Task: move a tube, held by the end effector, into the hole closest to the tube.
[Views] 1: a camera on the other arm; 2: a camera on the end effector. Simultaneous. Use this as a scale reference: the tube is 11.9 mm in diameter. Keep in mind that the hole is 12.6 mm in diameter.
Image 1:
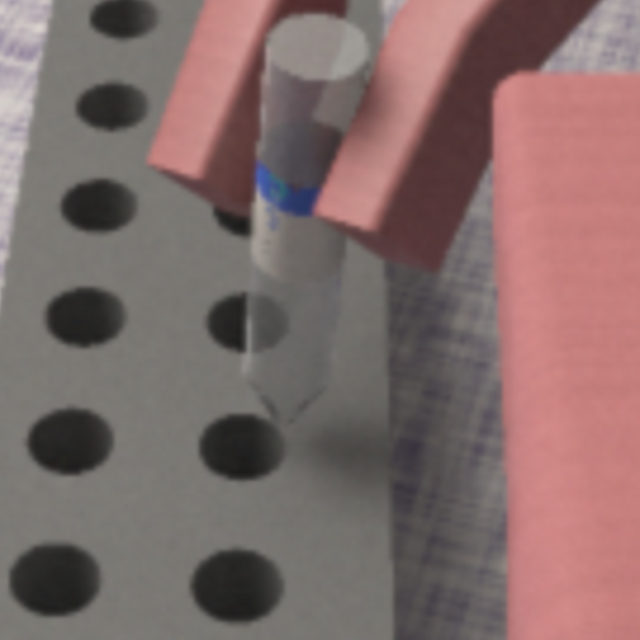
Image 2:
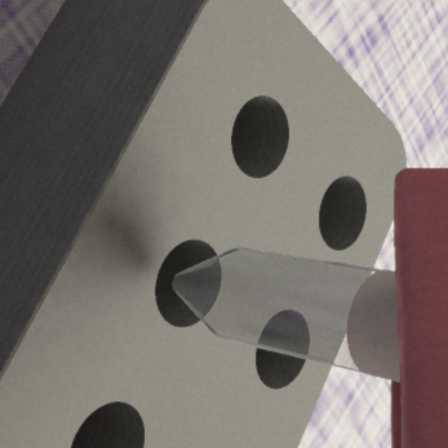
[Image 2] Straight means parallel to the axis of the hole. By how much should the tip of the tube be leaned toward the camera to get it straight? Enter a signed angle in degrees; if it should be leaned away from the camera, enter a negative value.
2°

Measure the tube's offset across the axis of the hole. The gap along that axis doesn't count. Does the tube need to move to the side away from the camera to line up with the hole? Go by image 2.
Yes

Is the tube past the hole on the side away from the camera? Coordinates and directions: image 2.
No

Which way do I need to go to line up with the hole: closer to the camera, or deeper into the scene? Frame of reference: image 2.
Deeper into the scene.

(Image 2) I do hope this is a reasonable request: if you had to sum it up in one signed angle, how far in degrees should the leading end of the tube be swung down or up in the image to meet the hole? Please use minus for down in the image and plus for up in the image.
+2°

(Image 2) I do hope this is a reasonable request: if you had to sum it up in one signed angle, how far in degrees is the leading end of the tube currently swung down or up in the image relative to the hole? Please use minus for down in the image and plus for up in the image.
-2°
